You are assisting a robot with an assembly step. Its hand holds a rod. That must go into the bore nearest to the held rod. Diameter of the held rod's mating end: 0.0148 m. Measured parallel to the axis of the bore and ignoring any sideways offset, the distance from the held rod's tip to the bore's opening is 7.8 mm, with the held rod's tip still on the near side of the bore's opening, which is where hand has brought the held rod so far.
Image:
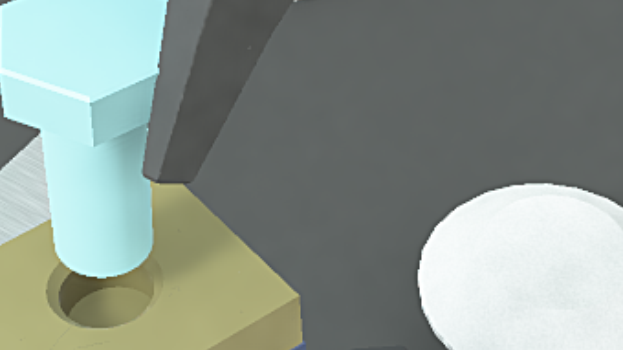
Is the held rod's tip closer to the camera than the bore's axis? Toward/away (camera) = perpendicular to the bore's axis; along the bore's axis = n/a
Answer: No
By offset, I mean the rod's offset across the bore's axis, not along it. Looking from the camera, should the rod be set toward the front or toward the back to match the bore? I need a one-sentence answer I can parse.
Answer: It should be set toward the front.
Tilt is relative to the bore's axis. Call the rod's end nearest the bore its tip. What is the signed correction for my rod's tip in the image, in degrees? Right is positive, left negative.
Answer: 5°
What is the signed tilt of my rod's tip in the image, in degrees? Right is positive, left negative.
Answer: -5°
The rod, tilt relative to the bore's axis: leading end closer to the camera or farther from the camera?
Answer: Farther
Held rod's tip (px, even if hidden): [104, 244]
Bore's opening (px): [104, 284]
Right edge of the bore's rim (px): [152, 275]
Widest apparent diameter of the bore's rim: 97 px
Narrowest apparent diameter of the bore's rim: 69 px
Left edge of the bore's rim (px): [57, 294]
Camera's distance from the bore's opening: 23.2 cm
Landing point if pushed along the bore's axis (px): [111, 278]
